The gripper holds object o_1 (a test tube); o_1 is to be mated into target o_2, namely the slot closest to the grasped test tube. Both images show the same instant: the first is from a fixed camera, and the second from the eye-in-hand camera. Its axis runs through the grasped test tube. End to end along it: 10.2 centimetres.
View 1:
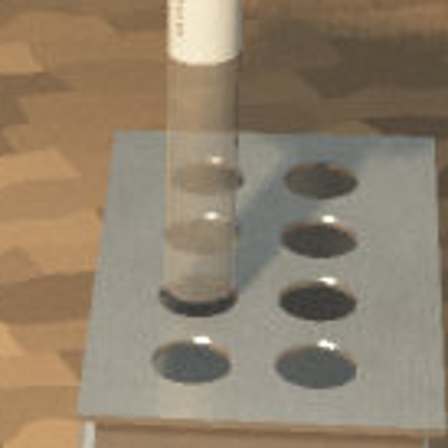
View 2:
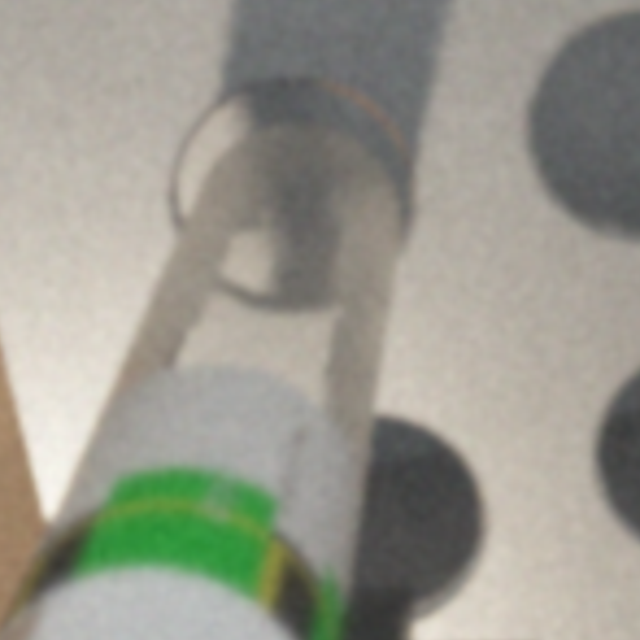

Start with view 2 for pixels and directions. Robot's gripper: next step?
Swing the test tube's tail end 3° to the right and 3° further from the camera, pivoting on its leading end. Move the test tube 0.9 mm nearer to the camera. Then push it straight in.
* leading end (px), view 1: x=199, y=289
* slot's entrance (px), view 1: x=198, y=295
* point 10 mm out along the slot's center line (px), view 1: x=200, y=251
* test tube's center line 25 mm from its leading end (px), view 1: x=201, y=174
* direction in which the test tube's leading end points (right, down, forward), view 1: [0.09, 0.80, 0.60]
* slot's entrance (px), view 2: x=293, y=197
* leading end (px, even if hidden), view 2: x=298, y=220
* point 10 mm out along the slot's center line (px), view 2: x=287, y=246
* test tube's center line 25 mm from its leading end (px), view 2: x=264, y=336
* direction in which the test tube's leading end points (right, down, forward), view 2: [-0.03, -0.19, 0.98]
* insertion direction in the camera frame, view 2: [-0.07, -0.25, 0.97]
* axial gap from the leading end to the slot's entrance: 2.0 mm
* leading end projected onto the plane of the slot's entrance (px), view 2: x=300, y=210
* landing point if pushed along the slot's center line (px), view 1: x=198, y=297
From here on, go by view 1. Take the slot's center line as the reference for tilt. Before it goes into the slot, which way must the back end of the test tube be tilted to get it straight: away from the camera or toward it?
The back end must be tilted 4° toward the camera.
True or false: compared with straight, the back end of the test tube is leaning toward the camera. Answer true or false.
false
